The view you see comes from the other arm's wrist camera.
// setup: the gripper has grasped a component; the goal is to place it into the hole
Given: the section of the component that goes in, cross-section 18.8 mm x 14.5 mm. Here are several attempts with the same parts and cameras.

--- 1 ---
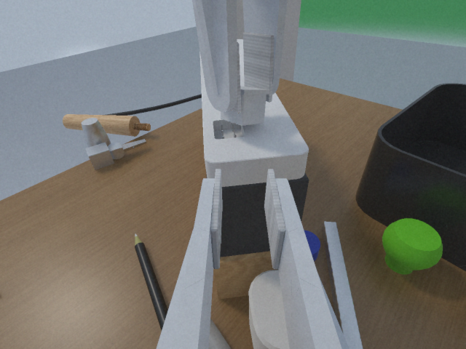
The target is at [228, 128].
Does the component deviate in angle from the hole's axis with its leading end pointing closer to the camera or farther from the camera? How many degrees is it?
closer, 17°
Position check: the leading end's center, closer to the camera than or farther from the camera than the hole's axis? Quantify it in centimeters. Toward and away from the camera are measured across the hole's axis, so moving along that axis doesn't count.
0.0 cm
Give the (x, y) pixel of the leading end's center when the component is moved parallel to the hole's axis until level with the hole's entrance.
[241, 127]

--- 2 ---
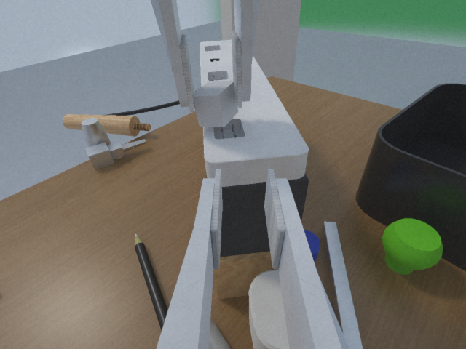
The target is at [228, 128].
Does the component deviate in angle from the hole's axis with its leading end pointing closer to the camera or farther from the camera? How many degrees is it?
closer, 5°
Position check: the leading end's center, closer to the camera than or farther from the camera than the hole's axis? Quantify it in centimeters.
farther, 0.4 cm
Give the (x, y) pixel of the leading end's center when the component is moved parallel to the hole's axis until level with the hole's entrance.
[220, 125]

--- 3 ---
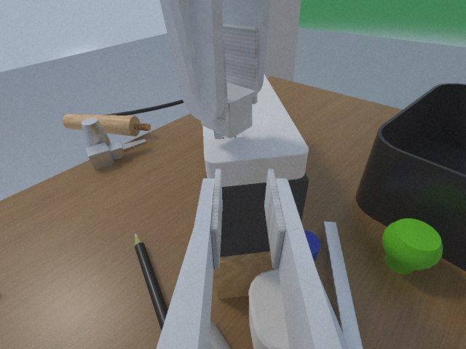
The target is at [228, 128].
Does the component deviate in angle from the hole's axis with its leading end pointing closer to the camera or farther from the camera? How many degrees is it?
0°
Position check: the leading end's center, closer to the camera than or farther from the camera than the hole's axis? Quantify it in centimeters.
closer, 1.4 cm
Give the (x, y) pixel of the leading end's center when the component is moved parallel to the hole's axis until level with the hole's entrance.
[227, 143]

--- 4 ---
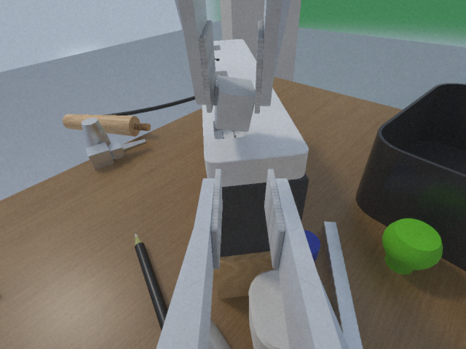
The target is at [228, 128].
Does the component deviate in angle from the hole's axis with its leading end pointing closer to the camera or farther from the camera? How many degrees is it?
closer, 1°
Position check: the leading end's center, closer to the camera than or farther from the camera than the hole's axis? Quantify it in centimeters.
closer, 1.1 cm
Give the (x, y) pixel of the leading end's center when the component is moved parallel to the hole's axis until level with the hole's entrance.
[231, 140]

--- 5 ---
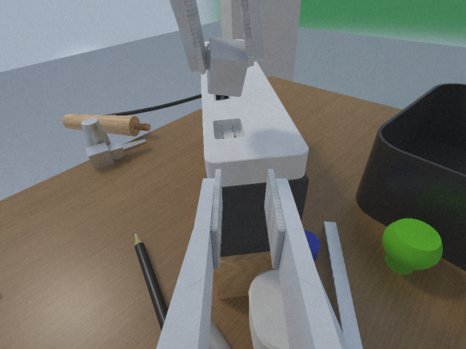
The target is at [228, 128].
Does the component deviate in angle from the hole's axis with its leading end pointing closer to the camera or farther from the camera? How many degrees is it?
farther, 9°
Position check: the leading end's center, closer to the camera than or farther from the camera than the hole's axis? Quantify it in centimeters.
closer, 0.1 cm
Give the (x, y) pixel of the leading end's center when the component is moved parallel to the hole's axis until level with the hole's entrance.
[226, 129]

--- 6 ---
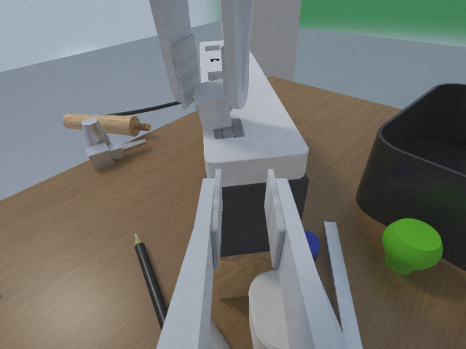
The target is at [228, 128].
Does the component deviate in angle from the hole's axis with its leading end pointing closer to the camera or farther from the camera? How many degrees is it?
farther, 5°
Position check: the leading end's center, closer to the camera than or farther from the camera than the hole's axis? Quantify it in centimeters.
farther, 0.6 cm
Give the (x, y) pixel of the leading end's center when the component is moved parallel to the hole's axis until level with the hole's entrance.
[217, 123]
